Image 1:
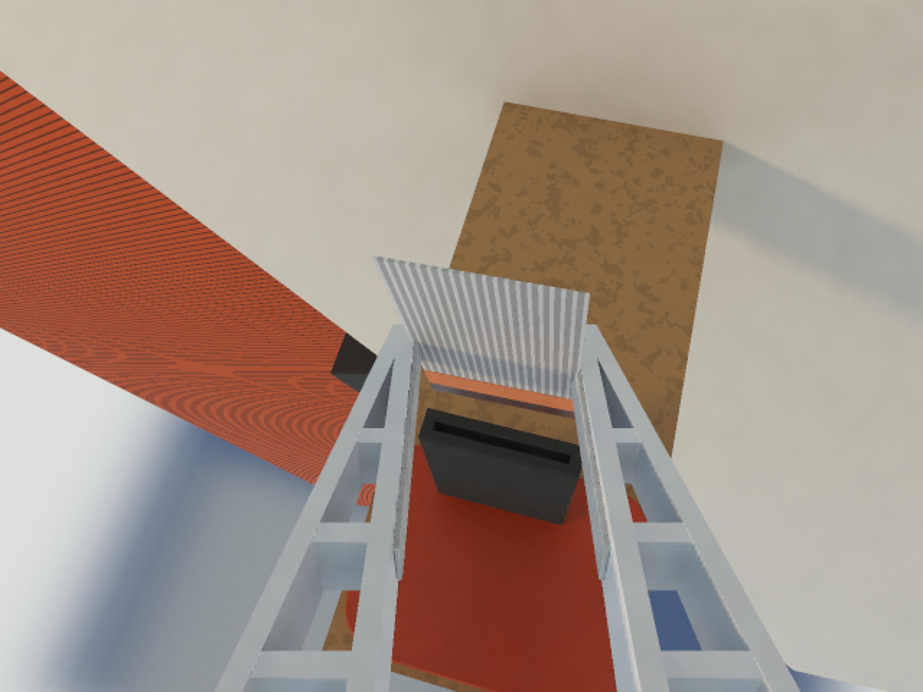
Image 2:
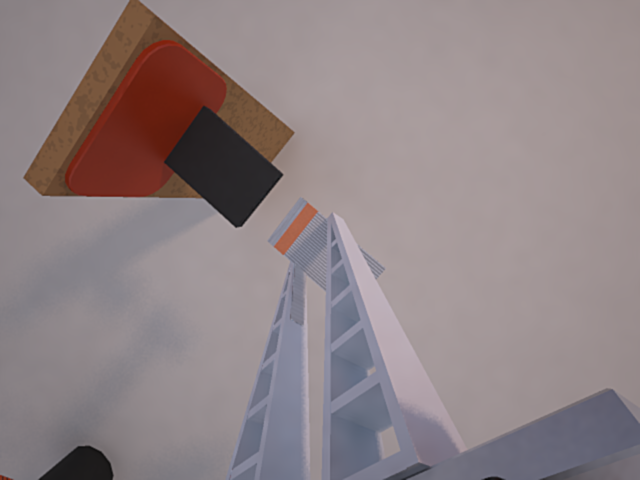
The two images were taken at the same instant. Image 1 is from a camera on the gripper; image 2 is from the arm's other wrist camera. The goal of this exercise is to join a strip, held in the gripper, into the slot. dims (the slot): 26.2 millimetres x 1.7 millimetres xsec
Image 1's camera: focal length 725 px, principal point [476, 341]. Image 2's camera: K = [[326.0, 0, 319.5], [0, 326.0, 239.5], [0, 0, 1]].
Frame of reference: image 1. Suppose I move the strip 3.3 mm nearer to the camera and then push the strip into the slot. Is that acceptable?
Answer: Not yet. Swing the strip's back end 3 degrees to the right and 3 degrees further from the camera, pivoting on its leading end. Then make that move, and guide it straight in.
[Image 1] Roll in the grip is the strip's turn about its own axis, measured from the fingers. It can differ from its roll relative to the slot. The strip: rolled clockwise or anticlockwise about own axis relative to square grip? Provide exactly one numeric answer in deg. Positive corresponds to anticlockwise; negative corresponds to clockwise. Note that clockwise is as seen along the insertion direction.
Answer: -14
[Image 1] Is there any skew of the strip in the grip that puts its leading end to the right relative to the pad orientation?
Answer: yes
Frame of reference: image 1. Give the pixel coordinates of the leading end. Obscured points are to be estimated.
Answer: [503, 402]
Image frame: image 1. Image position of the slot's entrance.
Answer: [501, 441]
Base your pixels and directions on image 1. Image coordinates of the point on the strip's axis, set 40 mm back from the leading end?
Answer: [483, 303]
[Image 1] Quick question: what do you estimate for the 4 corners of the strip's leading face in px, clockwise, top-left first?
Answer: [435, 386], [573, 414], [572, 418], [434, 390]
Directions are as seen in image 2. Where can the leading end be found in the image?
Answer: [283, 219]
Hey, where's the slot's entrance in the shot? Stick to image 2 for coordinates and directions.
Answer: [260, 201]
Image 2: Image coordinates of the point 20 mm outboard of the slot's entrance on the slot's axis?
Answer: [294, 232]
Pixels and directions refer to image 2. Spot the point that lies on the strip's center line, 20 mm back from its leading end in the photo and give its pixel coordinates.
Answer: [317, 248]
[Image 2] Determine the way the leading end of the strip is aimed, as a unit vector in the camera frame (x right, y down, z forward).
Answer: [-0.76, -0.64, 0.12]
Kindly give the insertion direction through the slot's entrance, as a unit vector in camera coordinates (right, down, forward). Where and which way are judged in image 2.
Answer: [-0.74, -0.67, 0.05]
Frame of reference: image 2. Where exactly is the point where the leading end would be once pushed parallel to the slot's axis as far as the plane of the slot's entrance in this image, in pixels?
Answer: [263, 200]
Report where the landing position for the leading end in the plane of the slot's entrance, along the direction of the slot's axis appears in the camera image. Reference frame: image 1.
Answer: [503, 425]
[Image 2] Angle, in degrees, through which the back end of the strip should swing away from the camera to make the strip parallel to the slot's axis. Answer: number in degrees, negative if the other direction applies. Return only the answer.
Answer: 4
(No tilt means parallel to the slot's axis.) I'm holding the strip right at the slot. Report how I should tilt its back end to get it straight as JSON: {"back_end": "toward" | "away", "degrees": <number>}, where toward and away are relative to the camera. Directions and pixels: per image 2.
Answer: {"back_end": "away", "degrees": 4}
